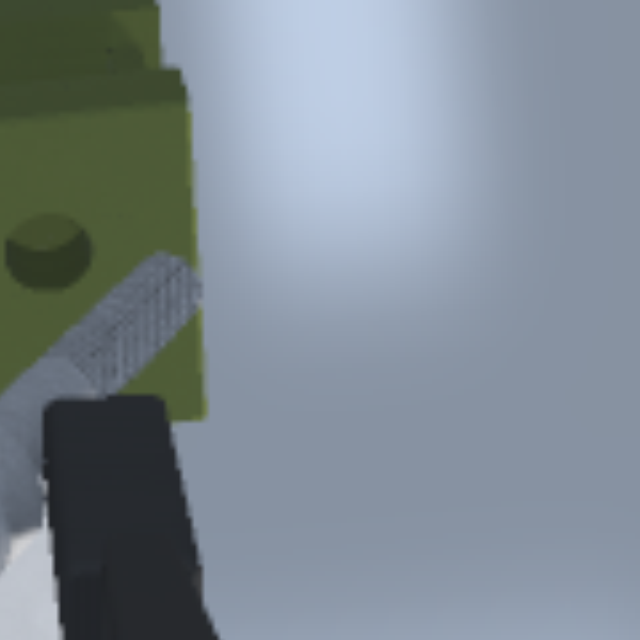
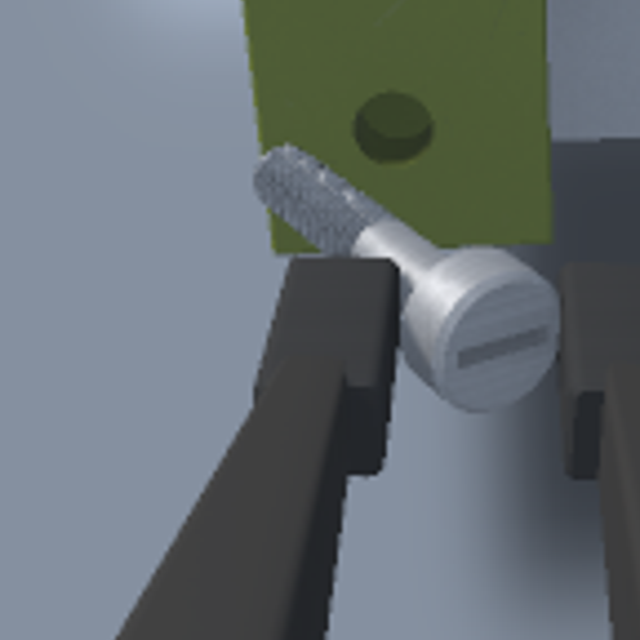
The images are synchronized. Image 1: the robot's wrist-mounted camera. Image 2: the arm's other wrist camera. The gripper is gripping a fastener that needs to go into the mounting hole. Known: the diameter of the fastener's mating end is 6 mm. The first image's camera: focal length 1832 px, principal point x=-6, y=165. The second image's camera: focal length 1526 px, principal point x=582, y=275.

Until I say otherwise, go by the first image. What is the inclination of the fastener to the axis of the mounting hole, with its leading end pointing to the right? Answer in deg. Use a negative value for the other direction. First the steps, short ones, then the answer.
Leading end at x=171, y=285
20 mm back along its center line: x=49, y=405
If it were straight, that would be at x=207, y=425
The difference has a component of 151.5 px to the left
At about 14.05 px/mm, that's 151.5 / 14.05 = 10.8 mm
Its back end leans asin(10.8 / 20) = 33° that way, so its leading end points to the right
=> 33
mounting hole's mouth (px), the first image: x=48, y=253
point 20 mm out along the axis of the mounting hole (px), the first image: x=66, y=381
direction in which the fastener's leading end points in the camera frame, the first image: [0.51, -0.38, 0.77]
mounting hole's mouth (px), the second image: x=393, y=129
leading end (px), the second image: x=282, y=175
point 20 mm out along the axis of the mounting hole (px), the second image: x=378, y=217
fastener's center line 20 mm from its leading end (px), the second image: x=394, y=262
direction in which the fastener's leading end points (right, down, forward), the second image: [-0.59, -0.39, 0.71]
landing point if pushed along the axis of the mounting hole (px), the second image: x=293, y=140
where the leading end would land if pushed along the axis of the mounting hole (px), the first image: x=158, y=235
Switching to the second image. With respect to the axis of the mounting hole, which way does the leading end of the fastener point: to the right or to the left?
left
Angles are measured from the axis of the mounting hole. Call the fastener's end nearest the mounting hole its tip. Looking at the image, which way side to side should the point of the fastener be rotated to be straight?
Right
